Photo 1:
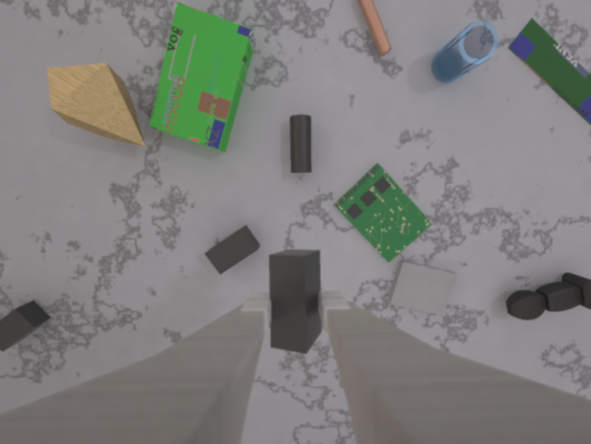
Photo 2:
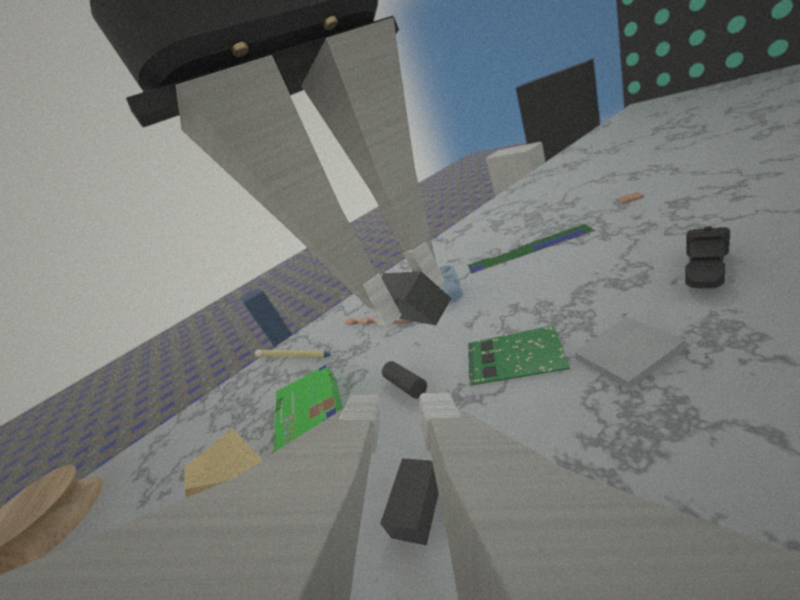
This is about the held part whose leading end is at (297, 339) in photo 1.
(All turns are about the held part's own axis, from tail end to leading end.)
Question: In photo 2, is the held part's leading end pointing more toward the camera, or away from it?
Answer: toward
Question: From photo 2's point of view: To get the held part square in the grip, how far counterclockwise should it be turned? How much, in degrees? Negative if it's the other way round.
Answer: -22
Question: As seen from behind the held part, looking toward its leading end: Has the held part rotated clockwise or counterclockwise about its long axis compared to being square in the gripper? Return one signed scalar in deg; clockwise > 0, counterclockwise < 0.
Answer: 22
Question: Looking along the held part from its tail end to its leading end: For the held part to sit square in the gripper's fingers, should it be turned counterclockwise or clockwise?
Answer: counterclockwise
